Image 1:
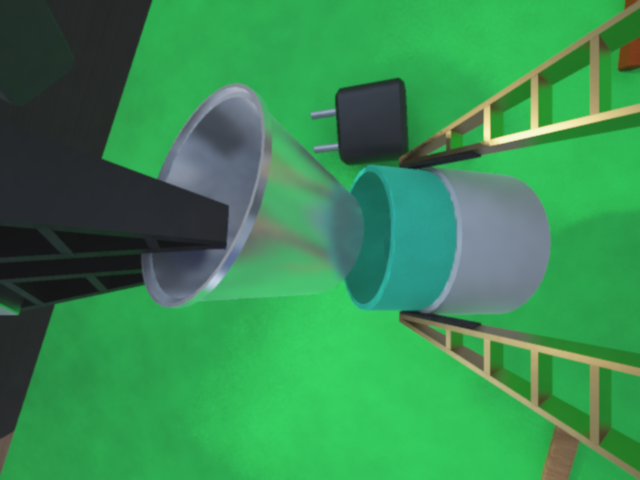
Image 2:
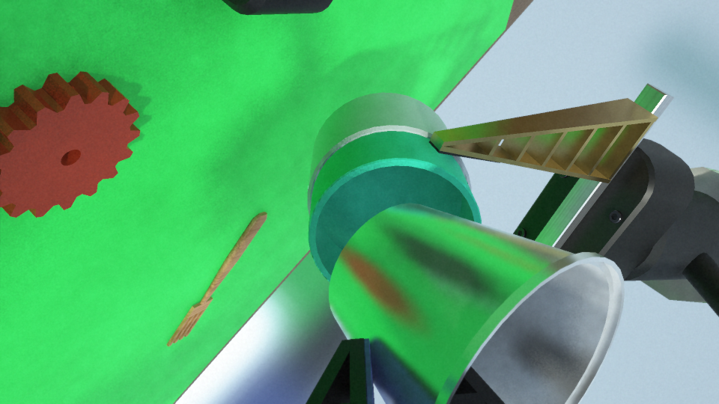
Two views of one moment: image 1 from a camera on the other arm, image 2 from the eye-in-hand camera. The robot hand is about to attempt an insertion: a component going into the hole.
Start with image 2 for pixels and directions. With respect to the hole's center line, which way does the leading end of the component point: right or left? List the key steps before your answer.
Leading end at [390, 269]
30 mm back along its center line: [470, 332]
If it were straight, that would be at [400, 350]
The difference has a component of 72.6 px right
At about 4.42 px/mm, that's 72.6 / 4.42 = 16.4 mm
Its back end leans asin(16.4 / 30) = 33° that way, so its leading end points left
So: Left
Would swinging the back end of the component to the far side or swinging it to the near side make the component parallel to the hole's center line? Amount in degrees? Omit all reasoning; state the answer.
Near side, 6°
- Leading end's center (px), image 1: [319, 238]
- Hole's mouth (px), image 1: [362, 237]
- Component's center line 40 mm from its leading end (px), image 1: [221, 202]
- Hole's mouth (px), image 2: [395, 237]
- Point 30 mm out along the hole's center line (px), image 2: [406, 304]
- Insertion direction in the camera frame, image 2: [-0.04, -0.48, 0.87]
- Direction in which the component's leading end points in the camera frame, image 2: [-0.58, -0.39, 0.71]
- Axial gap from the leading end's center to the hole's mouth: 15.4 mm
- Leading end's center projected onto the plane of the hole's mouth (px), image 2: [385, 238]
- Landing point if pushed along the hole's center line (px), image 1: [359, 240]
